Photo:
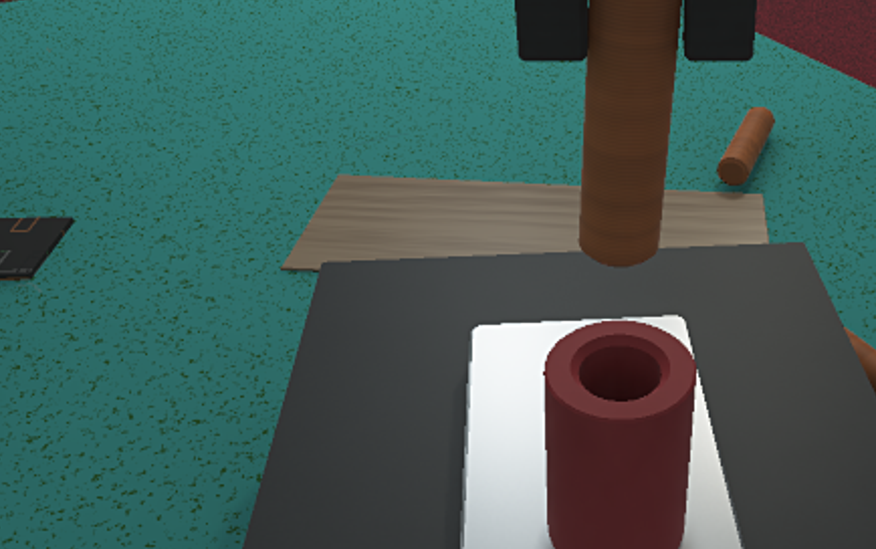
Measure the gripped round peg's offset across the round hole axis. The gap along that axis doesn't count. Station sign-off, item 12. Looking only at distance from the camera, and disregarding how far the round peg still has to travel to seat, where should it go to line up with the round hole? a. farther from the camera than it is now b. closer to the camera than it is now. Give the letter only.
b
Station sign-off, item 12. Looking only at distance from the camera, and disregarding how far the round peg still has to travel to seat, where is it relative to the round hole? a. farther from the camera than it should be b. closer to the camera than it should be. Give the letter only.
a
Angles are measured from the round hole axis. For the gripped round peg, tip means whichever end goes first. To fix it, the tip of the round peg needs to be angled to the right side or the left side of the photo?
It needs to be angled to the right side.
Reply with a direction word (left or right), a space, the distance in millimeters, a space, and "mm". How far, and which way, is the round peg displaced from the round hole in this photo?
left 0.7 mm
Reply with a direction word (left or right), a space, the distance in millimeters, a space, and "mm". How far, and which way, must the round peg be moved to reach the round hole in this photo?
right 0.7 mm
